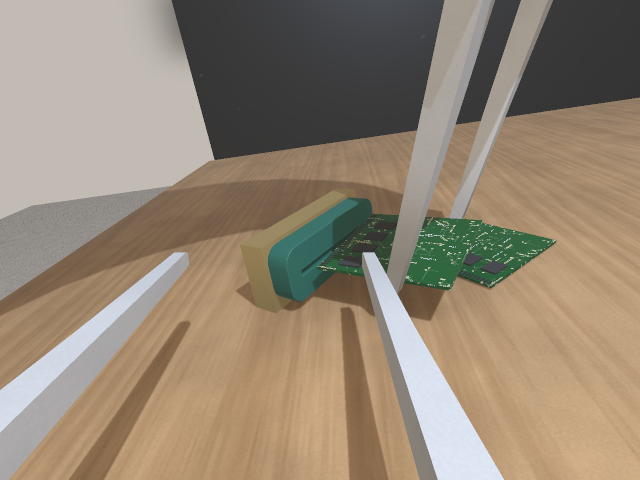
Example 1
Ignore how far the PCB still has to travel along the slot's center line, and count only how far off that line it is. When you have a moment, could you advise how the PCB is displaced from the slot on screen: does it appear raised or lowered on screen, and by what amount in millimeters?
Raised, 4.1 mm
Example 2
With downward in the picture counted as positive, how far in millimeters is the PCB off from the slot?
-4.1 mm
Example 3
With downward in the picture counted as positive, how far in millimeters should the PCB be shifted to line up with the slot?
+4.1 mm
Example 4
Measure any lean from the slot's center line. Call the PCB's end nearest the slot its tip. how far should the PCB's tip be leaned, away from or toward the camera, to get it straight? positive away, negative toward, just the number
+3°
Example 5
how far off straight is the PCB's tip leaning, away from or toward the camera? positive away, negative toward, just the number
-3°
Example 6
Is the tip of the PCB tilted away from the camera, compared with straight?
No
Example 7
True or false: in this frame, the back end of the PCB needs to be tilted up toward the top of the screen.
False
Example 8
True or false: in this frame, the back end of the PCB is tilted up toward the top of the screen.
True
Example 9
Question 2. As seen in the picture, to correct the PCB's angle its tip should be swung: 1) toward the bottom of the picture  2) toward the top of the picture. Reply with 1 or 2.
2
